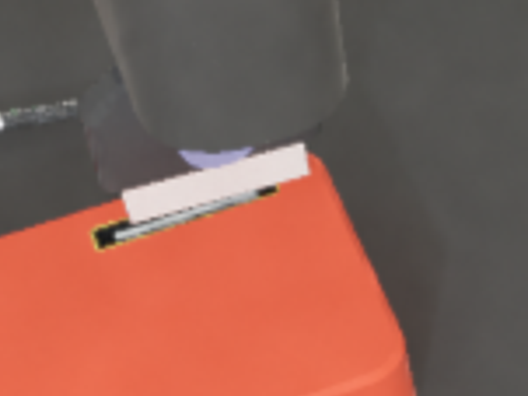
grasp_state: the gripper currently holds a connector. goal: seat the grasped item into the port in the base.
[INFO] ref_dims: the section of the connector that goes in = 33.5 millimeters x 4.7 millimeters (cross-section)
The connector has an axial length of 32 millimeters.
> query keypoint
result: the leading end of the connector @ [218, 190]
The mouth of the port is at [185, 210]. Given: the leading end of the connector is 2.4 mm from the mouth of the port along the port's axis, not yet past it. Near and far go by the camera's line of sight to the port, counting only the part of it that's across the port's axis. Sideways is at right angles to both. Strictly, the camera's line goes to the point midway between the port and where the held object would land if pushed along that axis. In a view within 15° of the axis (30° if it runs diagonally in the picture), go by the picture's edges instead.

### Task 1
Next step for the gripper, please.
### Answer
Tilt the connector's tail end 3.2° left, pivoting on its leading end. Shift the connector 6.8 mm left. Then push it straight in.
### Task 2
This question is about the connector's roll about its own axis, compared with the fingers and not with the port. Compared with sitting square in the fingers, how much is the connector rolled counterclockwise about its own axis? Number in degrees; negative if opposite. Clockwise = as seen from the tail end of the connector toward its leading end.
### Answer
0.0
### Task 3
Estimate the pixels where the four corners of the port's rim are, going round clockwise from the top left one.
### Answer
[92, 230], [270, 173], [278, 191], [98, 249]
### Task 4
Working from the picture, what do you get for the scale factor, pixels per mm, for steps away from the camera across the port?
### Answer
3.8
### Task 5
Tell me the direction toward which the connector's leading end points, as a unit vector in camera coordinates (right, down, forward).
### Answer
[-0.03, 0.64, 0.77]
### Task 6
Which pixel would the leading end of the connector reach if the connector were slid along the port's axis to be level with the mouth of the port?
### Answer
[221, 200]
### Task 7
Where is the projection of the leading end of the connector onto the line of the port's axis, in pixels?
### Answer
[182, 201]
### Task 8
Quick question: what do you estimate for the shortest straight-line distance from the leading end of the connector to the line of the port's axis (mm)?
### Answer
6.8
